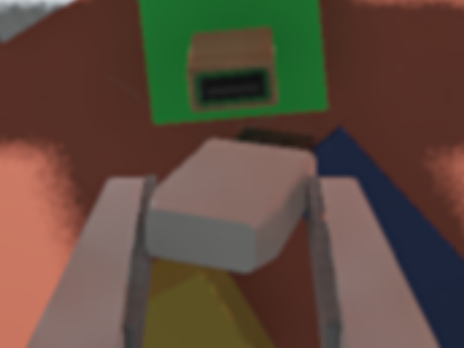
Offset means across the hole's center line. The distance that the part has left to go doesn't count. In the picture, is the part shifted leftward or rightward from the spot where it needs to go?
It's shifted rightward.
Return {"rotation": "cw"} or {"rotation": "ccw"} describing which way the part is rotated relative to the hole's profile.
{"rotation": "cw"}
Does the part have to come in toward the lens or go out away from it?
in
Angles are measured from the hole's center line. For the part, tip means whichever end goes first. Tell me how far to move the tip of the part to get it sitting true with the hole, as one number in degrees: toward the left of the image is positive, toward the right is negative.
16.7°
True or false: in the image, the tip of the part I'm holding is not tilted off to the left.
True
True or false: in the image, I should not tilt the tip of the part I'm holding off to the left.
False
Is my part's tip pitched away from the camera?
Yes.
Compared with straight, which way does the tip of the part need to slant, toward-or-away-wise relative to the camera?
Toward the camera
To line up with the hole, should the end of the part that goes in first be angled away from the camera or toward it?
toward
